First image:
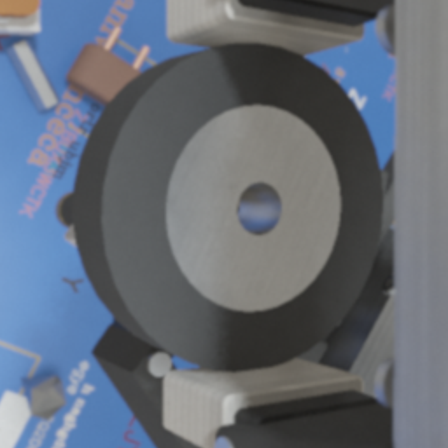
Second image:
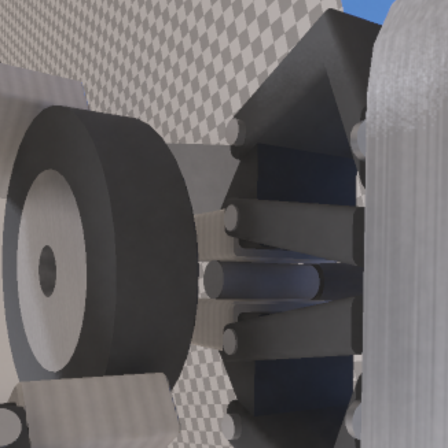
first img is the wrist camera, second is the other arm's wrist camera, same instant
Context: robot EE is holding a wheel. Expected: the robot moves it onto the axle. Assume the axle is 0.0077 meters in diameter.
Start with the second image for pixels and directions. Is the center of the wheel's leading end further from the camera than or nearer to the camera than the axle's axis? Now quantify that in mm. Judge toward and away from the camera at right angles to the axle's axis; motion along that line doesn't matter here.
further, 0.9 mm
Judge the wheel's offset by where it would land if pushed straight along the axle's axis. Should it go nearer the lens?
Yes
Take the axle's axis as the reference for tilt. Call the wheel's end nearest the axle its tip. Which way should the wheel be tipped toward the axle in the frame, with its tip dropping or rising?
dropping
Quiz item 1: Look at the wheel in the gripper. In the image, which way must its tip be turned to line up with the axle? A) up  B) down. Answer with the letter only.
B
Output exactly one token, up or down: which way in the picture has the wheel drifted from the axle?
up
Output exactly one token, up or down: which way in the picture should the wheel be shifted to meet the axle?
down
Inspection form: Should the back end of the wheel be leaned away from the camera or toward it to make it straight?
The back end should be leaned 3° away from the camera.
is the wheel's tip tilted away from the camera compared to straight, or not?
yes
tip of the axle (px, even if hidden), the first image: (173, 211)
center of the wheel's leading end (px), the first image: (219, 204)
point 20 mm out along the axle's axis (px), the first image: (222, 212)
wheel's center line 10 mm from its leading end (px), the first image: (249, 207)
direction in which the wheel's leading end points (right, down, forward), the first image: [-0.57, -0.05, 0.82]
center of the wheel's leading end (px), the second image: (121, 270)
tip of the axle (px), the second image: (213, 279)
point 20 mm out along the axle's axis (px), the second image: (116, 276)
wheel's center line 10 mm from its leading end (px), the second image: (66, 271)
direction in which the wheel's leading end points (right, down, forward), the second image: [0.79, -0.03, 0.62]
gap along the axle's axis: 18.8 mm
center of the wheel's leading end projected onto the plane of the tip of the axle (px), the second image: (210, 274)
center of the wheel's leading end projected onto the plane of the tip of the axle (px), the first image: (172, 204)
